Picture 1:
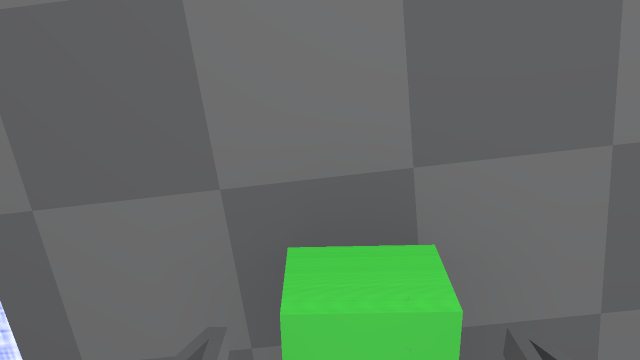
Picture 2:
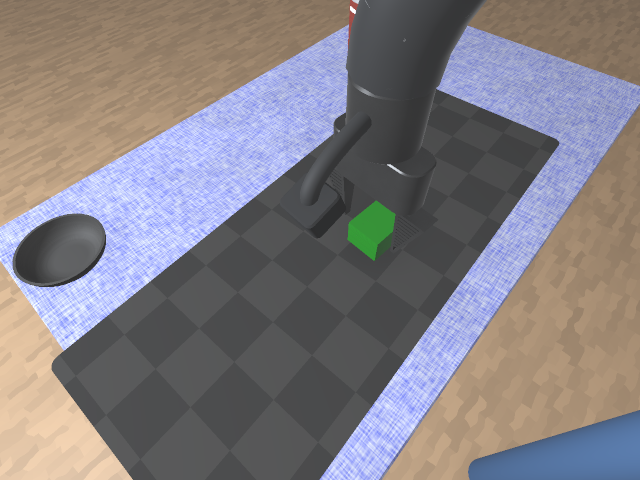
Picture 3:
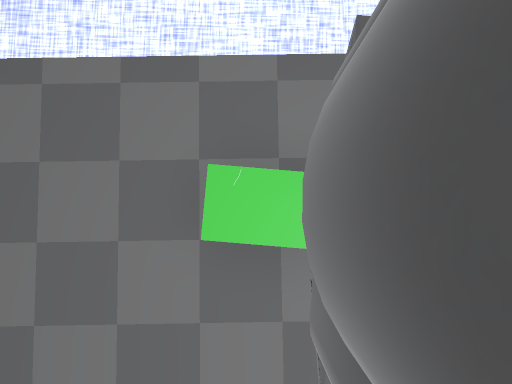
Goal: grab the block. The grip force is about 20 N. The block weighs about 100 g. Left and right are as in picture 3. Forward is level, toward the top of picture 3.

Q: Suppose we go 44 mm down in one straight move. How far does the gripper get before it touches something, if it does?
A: About 31 mm
